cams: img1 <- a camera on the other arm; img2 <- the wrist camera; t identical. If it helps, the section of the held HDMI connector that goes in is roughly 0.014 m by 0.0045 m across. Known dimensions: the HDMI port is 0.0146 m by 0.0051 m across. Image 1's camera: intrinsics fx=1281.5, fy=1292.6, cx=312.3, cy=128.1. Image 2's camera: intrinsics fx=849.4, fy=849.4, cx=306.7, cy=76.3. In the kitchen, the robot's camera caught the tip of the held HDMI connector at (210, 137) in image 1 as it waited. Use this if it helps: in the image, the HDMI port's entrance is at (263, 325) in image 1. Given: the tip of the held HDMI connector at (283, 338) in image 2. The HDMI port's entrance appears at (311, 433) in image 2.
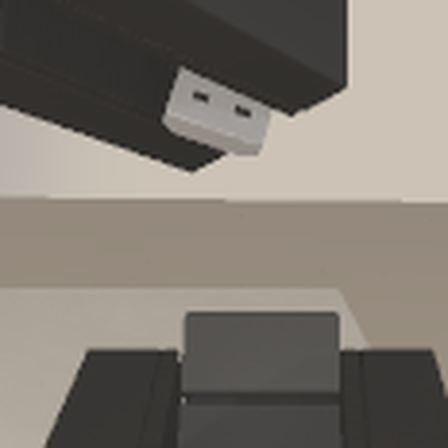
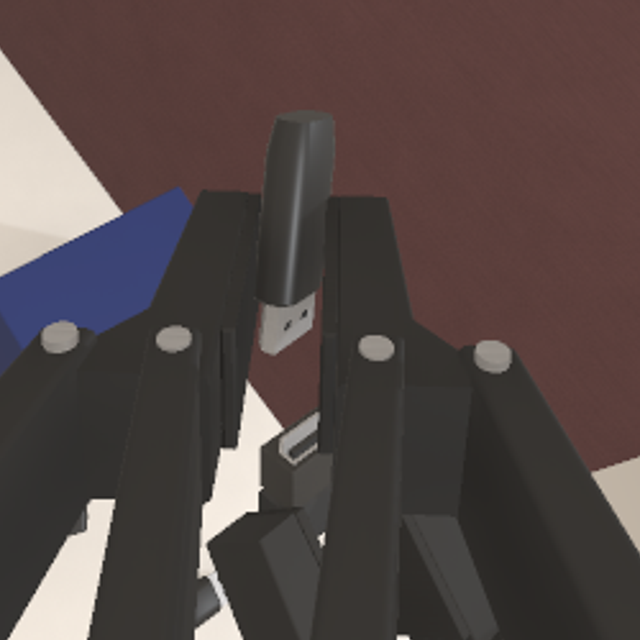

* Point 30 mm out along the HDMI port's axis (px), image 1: (267, 117)
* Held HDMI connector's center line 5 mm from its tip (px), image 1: (219, 108)
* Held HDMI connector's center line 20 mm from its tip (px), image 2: (293, 233)
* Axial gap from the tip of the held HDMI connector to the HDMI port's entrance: 27 mm
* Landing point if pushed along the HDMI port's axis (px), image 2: (281, 453)
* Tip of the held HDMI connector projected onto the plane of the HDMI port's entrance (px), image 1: (202, 326)

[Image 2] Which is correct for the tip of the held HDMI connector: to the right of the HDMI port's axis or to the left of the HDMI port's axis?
Left

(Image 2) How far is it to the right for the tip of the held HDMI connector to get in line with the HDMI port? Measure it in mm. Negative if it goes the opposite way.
6

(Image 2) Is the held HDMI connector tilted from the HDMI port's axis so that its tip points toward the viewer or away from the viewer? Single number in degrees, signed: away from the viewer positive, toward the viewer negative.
-13

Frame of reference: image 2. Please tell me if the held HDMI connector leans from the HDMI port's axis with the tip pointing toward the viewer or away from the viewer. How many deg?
13 degrees toward

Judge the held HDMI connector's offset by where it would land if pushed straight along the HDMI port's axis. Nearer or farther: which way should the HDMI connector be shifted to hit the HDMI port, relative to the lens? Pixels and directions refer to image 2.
Farther

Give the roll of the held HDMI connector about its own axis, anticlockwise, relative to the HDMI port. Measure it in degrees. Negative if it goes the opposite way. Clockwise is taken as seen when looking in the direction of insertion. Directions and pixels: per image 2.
16

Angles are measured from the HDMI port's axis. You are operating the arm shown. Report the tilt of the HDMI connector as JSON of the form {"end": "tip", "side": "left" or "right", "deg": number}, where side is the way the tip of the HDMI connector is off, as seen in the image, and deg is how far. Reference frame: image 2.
{"end": "tip", "side": "left", "deg": 4}

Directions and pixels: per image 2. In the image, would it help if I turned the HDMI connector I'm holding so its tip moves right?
Yes

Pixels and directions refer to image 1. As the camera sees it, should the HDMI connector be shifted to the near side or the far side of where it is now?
the near side

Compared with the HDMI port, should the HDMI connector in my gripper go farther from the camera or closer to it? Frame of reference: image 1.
It should go closer to the camera.
